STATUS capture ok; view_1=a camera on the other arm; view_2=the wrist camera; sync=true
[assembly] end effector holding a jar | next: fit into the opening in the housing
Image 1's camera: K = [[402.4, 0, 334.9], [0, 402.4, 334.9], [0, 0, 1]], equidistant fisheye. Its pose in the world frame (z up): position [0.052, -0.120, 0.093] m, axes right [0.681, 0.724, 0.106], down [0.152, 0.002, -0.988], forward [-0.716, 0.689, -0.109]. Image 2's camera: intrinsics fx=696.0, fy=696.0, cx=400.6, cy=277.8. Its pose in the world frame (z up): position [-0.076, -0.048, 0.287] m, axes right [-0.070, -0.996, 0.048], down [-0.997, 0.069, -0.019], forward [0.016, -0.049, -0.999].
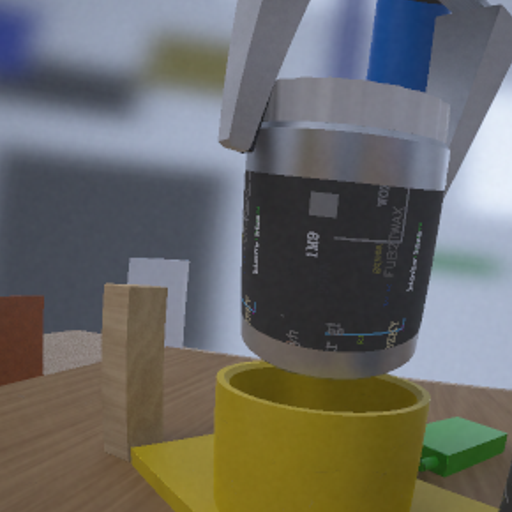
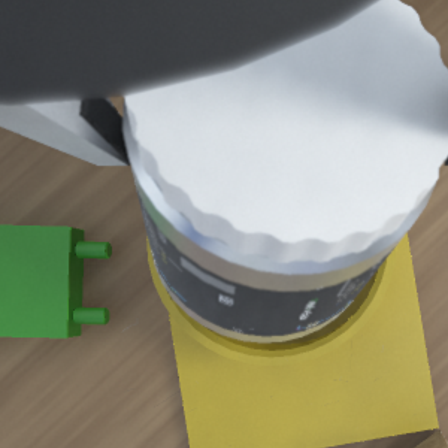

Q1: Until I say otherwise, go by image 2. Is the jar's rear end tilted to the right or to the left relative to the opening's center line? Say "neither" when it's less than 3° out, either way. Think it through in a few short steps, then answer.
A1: Leading end at (264, 237)
50 mm back along its center line: (281, 167)
If it were straight, that would be at (232, 220)
The difference has a component of 46.4 px to the right
At about 4.34 px/mm, that's 46.4 / 4.34 = 10.7 mm
Its rear end leans asin(10.7 / 50) = 12° that way, so its leading end points to the left
So: Right
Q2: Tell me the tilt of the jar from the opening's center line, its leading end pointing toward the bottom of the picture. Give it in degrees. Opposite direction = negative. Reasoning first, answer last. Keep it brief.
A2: Leading end at (264, 237)
50 mm back along its center line: (281, 167)
If it were straight, that would be at (232, 220)
The difference has a component of 55.1 px toward the top of the picture
At about 4.29 px/mm, that's 55.1 / 4.29 = 12.8 mm
Its rear end leans asin(12.8 / 50) = 15° that way, so its leading end points toward the bottom of the picture
So: 15
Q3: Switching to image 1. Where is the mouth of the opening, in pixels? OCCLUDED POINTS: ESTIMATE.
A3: (324, 381)
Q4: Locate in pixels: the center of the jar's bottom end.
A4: (328, 336)
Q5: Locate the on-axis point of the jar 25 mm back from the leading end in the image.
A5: (335, 272)
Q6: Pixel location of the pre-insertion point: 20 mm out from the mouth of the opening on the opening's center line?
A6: (329, 329)
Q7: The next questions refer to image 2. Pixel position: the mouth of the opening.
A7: (272, 241)
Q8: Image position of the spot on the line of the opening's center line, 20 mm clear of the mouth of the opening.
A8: (263, 236)
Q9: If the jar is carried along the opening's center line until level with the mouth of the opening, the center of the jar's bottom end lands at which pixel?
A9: (272, 241)
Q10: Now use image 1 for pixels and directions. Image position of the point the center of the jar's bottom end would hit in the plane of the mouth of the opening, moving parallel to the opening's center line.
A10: (324, 381)
